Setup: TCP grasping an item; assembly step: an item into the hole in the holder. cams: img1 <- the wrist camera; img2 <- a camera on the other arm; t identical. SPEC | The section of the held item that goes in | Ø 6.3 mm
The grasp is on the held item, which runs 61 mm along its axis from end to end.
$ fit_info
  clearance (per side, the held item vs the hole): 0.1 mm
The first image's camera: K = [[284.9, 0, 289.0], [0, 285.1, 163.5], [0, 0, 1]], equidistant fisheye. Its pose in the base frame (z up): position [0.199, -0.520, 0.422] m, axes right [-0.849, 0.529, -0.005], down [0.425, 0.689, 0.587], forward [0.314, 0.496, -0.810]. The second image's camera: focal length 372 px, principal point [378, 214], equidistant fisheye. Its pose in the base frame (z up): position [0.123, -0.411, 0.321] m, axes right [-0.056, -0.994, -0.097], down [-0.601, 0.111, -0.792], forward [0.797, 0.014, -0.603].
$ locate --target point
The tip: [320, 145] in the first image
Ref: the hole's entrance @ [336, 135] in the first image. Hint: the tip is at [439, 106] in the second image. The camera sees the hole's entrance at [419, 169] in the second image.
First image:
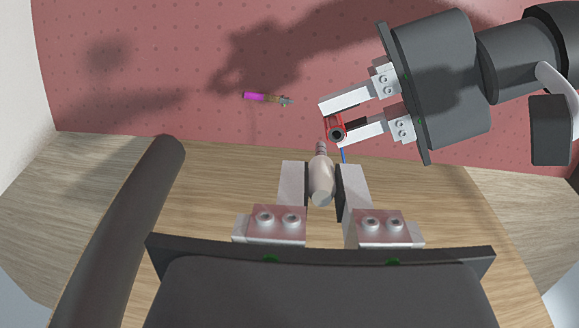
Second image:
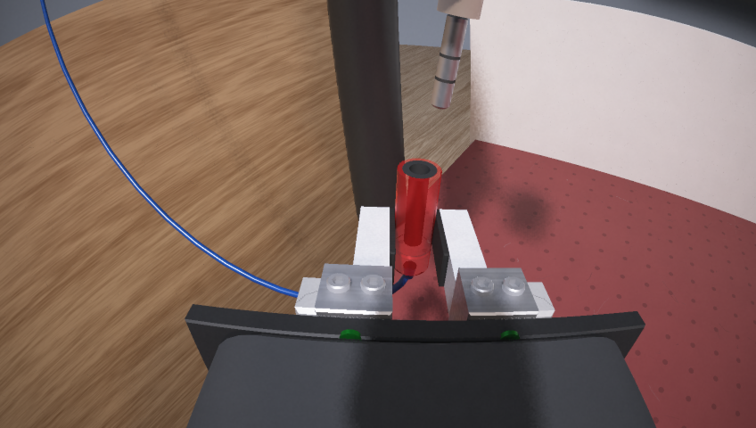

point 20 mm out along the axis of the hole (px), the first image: [339, 148]
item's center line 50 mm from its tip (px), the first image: [321, 185]
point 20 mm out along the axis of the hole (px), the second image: [424, 110]
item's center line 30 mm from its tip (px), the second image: [458, 14]
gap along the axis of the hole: 17.7 mm
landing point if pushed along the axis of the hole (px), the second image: [434, 155]
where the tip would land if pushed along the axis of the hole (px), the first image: [319, 133]

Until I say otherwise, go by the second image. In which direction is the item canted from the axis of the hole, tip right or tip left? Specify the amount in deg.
left, 6 degrees

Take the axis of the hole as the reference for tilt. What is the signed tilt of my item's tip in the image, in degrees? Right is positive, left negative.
-6°

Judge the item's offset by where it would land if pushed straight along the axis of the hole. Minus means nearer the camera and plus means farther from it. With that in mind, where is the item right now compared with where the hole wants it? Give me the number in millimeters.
+10.5 mm

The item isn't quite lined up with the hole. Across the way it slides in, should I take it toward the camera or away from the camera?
toward
